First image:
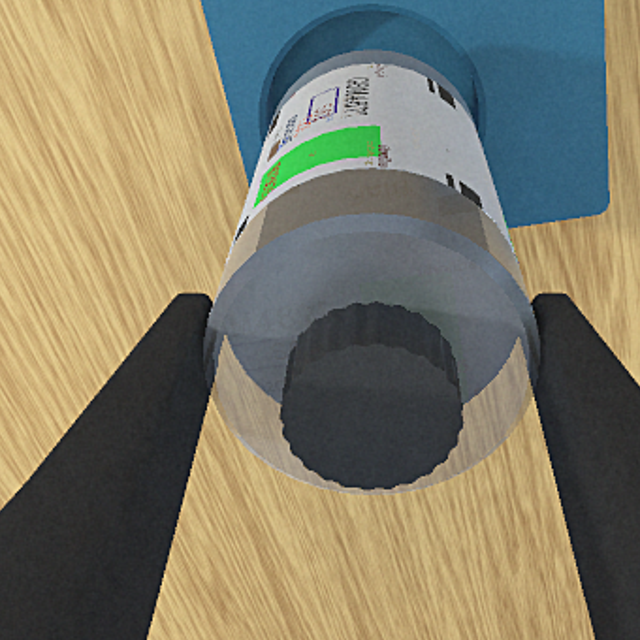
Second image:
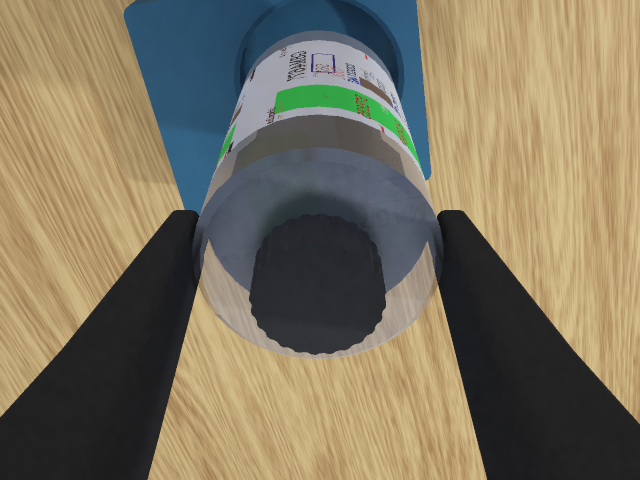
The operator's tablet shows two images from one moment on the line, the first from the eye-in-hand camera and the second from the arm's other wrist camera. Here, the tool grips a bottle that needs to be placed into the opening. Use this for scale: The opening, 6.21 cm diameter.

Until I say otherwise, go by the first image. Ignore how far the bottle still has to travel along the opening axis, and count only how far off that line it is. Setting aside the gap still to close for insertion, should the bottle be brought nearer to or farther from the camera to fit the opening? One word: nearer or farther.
farther
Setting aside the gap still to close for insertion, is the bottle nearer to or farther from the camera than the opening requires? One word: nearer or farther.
nearer
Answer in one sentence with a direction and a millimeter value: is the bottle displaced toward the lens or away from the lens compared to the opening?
It is displaced 0.7 mm toward the lens.
